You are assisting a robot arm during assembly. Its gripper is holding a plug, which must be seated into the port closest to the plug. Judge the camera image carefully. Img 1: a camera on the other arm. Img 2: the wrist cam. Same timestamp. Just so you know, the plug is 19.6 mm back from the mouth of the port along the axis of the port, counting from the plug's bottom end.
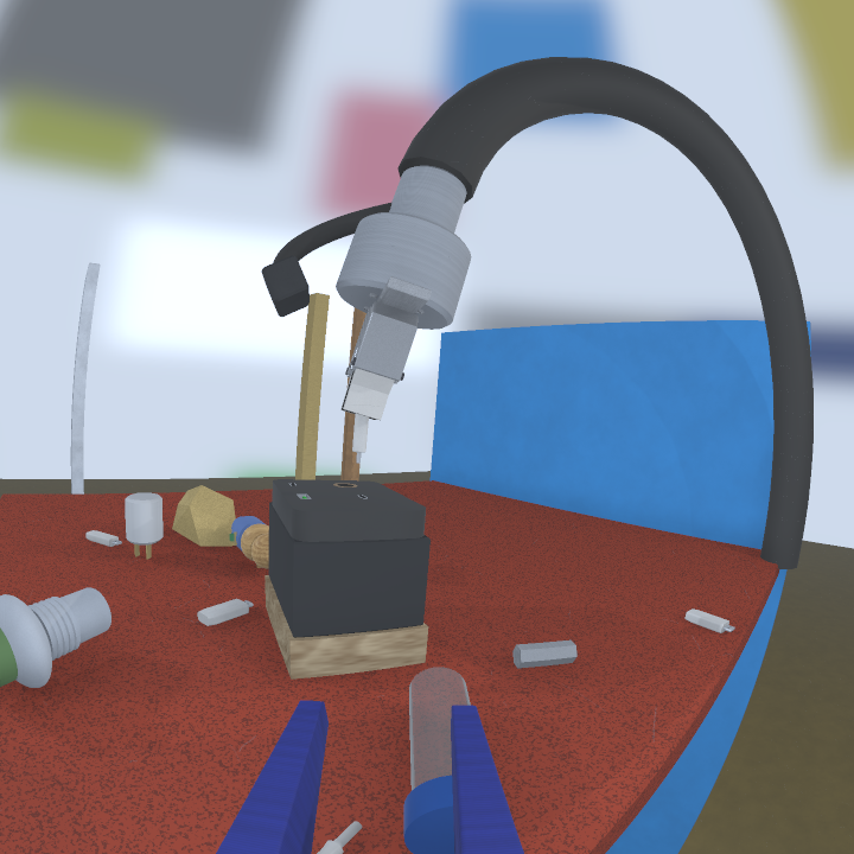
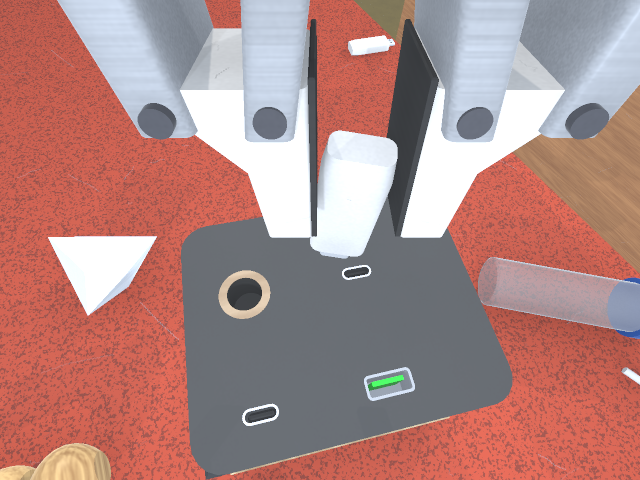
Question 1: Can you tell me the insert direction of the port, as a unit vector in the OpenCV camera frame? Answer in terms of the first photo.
[-0.08, 1.00, 0.04]

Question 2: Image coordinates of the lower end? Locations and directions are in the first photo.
[358, 462]

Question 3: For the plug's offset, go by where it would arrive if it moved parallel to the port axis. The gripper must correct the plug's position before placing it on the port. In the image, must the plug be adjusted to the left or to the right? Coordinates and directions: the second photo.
To the right

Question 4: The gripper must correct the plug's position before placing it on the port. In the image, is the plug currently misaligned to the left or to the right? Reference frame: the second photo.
To the left

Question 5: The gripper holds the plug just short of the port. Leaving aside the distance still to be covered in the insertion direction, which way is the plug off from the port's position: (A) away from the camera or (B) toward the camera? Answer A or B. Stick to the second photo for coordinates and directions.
B

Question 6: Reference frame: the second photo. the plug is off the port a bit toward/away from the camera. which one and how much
toward, 5 mm

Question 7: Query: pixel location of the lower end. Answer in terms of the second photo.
[334, 253]

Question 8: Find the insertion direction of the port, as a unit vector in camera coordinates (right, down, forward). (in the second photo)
[-0.04, 0.48, 0.88]

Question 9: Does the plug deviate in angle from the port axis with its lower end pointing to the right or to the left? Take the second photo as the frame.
Left

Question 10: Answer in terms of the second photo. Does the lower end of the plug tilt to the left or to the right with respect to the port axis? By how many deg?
3° left

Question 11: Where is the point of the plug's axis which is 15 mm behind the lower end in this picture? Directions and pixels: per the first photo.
[360, 437]

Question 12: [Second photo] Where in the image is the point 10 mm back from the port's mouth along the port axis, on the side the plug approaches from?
[360, 259]

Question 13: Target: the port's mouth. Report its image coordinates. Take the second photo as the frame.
[356, 272]

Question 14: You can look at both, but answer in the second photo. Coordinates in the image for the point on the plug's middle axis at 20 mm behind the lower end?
[344, 214]

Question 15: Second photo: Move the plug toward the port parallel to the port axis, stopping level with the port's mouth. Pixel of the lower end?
[329, 280]

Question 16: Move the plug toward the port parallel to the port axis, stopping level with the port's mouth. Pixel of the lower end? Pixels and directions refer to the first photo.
[356, 493]

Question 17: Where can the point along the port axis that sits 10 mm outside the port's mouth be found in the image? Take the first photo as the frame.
[363, 480]

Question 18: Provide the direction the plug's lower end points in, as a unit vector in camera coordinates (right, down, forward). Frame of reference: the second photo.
[-0.09, 0.49, 0.87]

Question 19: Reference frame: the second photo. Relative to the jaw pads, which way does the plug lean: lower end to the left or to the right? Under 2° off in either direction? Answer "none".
Left

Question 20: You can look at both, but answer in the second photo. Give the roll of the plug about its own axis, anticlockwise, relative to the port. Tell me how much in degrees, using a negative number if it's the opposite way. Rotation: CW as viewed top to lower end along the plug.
-20

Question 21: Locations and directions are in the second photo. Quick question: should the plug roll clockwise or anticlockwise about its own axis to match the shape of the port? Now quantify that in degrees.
20° anticlockwise

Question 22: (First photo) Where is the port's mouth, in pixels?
[362, 496]

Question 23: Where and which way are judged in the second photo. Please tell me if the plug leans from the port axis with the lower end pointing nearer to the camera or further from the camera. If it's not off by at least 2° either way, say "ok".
ok

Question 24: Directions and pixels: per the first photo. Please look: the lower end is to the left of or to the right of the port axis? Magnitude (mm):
4 mm left

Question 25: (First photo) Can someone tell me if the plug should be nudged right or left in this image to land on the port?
It should be nudged right.
